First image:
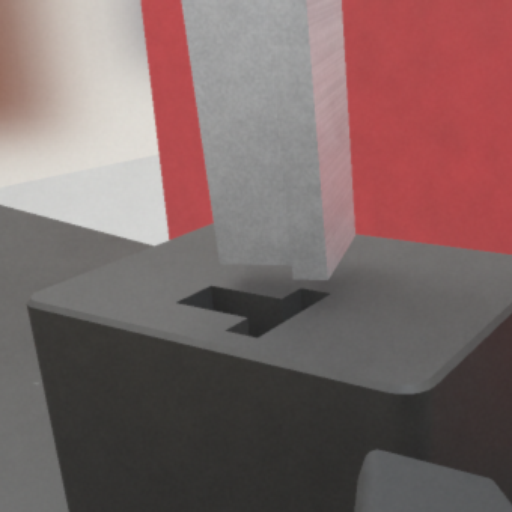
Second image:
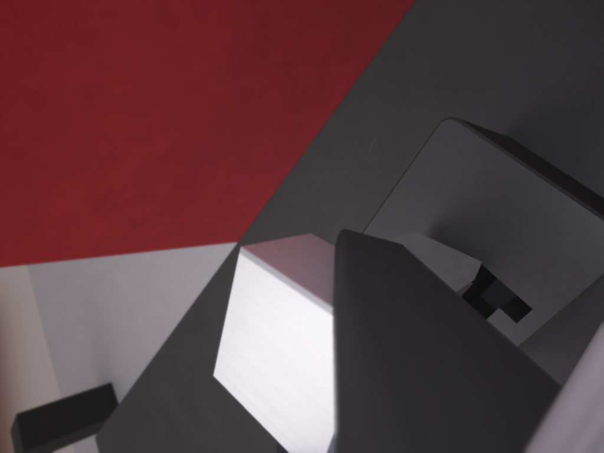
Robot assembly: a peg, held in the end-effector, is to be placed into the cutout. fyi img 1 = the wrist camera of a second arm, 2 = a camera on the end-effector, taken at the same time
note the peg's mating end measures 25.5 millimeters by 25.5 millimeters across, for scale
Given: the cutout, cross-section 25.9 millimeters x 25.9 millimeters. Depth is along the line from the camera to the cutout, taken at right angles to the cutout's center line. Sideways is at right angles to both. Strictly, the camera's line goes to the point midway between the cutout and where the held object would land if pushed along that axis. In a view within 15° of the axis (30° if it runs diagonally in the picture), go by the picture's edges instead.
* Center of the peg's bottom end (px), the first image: (284,255)
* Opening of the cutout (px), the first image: (243,303)
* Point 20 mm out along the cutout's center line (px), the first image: (235,205)
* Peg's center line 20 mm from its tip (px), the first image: (274,162)
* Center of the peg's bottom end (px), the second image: (435,276)
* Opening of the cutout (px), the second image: (475,305)
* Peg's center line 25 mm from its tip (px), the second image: (405,292)
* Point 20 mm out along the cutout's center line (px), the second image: (453,317)
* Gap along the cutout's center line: 5.4 mm
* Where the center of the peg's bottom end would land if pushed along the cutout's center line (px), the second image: (441,274)
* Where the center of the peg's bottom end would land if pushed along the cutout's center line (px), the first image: (286,279)
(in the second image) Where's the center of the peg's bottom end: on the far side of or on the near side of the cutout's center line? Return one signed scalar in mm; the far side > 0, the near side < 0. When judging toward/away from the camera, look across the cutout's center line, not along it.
6.0
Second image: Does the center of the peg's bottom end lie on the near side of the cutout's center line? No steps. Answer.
No
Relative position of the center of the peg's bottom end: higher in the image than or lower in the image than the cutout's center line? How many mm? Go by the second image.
Higher, 15.0 mm
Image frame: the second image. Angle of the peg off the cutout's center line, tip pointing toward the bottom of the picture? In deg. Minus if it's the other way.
-4
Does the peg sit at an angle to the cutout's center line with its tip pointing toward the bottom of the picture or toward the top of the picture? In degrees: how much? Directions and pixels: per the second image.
Up, 4°
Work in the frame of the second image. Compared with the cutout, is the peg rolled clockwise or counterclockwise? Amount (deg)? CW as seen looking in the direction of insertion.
Counterclockwise, 17°
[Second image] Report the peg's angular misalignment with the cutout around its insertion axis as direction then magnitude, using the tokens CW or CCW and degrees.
CCW 17
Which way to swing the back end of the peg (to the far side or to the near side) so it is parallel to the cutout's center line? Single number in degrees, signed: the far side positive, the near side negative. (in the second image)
1
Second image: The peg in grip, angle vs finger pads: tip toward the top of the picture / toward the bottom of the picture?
Up
